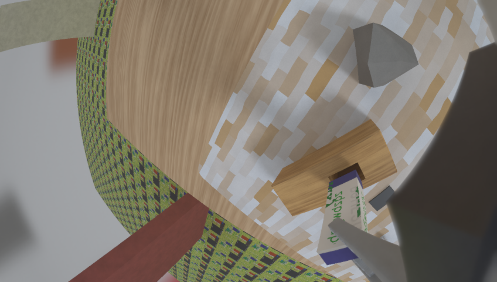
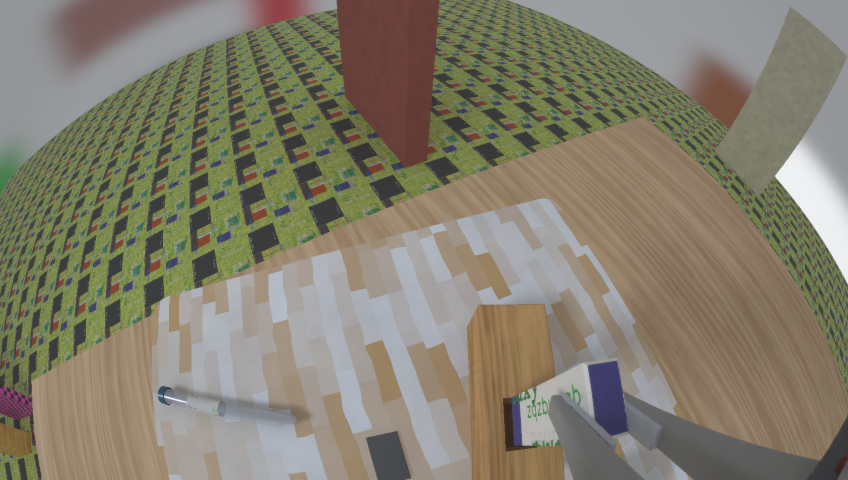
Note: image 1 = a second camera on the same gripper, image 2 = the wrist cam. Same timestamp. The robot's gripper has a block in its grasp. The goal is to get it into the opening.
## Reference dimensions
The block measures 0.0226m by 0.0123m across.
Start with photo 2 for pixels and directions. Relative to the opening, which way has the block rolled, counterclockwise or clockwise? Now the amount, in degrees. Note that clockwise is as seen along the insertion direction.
0.0°
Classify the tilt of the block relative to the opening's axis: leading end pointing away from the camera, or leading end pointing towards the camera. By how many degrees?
0.4° away
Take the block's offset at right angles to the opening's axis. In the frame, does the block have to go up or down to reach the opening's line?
It has to go down in the frame.
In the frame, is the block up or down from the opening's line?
It's up from the line in the frame.
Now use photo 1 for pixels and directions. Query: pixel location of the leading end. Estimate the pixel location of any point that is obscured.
(345, 181)
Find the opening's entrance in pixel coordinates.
(346, 177)
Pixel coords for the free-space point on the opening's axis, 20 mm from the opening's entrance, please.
(347, 192)
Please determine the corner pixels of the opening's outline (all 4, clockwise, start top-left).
(327, 176), (357, 162), (365, 178), (336, 192)
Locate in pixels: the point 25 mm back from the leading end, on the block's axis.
(345, 201)
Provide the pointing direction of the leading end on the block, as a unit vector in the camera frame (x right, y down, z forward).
[0.44, -0.32, 0.84]
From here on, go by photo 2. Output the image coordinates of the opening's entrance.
(520, 423)
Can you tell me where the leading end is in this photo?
(525, 420)
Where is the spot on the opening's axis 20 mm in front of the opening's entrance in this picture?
(536, 420)
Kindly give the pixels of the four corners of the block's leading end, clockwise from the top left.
(512, 399), (533, 397), (537, 440), (515, 442)
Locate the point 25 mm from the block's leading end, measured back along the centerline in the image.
(546, 415)
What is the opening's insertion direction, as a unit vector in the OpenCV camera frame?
[-0.05, 0.58, 0.81]
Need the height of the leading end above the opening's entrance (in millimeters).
5
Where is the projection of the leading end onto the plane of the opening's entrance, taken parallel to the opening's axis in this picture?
(521, 420)
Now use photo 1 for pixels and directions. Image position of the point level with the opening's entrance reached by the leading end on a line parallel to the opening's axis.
(345, 178)
